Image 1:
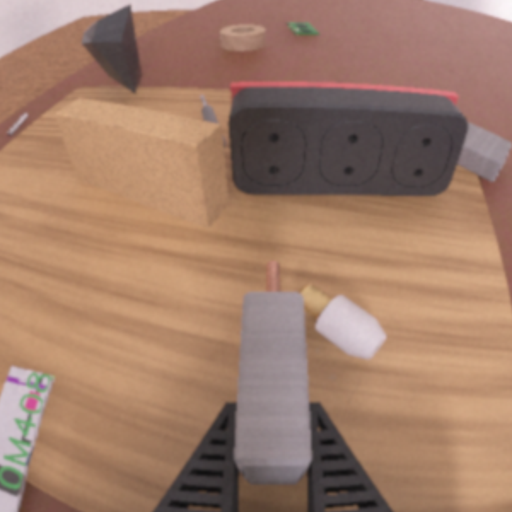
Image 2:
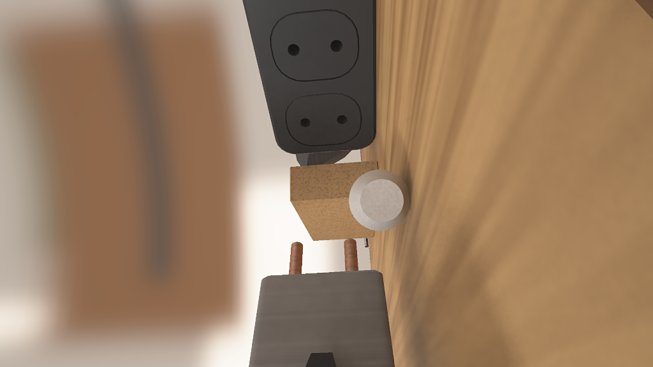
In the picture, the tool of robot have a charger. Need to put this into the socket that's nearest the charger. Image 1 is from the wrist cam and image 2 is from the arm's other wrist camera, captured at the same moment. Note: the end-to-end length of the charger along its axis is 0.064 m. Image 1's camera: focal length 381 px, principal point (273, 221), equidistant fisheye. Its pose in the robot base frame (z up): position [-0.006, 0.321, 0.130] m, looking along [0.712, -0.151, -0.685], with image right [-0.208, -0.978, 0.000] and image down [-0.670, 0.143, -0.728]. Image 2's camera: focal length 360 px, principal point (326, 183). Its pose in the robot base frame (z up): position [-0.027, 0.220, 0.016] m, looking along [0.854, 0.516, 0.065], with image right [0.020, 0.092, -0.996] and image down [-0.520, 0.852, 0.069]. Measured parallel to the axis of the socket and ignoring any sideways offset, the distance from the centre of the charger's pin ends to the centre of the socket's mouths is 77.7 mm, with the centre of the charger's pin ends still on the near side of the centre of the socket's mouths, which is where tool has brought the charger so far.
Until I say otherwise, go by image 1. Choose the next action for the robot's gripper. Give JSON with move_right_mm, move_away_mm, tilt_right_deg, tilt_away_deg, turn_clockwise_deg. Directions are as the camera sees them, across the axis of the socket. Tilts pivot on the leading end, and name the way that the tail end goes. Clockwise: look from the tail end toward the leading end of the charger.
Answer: {"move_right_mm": 0.2, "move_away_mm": -0.4, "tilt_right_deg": 0, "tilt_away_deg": 0, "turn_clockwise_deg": 0}
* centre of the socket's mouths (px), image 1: (273, 154)
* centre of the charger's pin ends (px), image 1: (273, 282)
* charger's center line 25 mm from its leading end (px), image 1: (273, 347)
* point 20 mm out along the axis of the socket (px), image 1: (273, 178)
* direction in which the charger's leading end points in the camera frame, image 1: [0.00, -0.69, 0.73]
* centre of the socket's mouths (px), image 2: (323, 121)
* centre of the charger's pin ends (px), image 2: (323, 242)
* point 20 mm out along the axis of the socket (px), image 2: (323, 144)
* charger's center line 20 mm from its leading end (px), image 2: (323, 293)
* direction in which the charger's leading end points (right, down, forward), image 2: [0.00, -0.69, 0.73]
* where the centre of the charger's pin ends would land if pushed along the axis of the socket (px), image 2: (324, 121)
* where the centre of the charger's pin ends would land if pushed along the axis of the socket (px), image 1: (273, 155)
